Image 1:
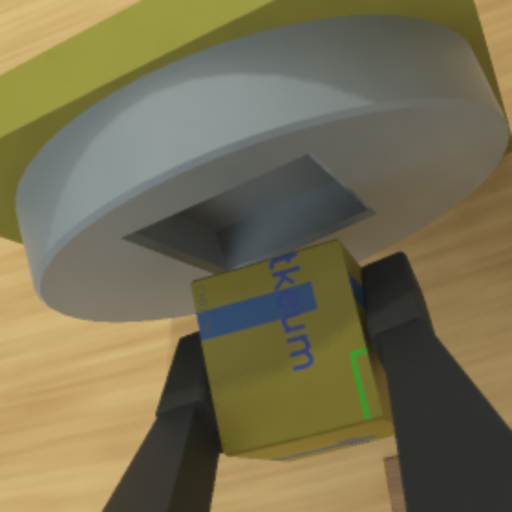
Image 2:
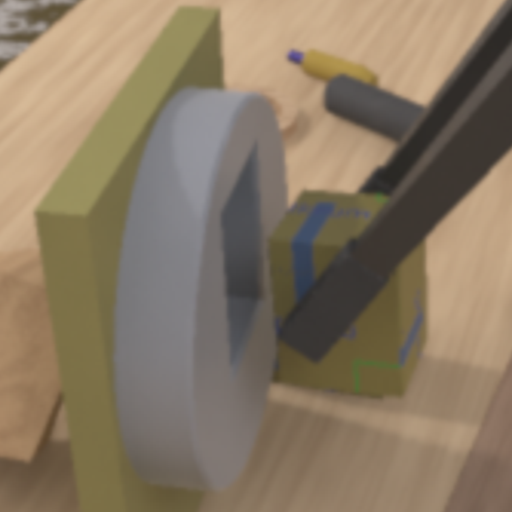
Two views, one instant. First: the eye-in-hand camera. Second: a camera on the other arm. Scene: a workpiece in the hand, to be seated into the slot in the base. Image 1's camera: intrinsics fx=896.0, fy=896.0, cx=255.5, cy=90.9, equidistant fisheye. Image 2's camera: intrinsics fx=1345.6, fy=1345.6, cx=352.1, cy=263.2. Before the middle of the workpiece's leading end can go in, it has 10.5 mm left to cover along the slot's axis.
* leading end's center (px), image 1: (292, 284)
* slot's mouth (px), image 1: (262, 225)
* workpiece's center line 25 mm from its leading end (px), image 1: (323, 419)
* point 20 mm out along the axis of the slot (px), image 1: (299, 331)
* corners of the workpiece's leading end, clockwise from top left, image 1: (193, 280), (336, 238), (375, 286), (258, 319)
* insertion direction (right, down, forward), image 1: [-0.31, -0.85, 0.43]
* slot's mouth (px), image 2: (244, 260)
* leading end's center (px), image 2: (290, 285)
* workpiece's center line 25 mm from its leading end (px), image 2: (396, 296)
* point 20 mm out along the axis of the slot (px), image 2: (330, 268)
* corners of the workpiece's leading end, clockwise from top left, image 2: (301, 191), (311, 325), (279, 380), (267, 240)
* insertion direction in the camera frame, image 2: [-0.99, -0.09, 0.14]
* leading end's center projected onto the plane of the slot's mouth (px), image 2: (246, 281)
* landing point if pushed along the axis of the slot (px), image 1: (273, 231)
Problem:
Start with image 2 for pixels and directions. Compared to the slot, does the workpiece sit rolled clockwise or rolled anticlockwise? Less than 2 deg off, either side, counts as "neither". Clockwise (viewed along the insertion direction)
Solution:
clockwise
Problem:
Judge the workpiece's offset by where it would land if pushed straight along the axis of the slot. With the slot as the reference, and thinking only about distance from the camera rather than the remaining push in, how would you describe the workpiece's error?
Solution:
Further from the camera than the target
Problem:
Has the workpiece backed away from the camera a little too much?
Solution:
Yes
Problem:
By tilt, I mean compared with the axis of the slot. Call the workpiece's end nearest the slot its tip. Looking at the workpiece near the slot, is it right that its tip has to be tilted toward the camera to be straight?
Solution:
Yes
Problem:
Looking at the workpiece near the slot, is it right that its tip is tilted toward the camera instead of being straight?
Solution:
No
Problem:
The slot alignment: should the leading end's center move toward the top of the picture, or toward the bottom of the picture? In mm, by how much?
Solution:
up, 4.7 mm
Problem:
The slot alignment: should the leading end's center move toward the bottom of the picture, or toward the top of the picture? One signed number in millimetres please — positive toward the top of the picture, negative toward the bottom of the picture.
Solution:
4.7
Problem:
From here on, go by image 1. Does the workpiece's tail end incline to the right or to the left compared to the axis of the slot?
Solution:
left
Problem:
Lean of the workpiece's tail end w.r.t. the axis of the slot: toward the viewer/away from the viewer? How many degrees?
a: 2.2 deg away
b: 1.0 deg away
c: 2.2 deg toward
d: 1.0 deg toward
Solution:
c
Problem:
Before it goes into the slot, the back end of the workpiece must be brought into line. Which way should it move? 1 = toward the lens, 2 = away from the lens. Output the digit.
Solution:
2
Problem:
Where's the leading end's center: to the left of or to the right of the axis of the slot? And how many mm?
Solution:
right, 1.6 mm
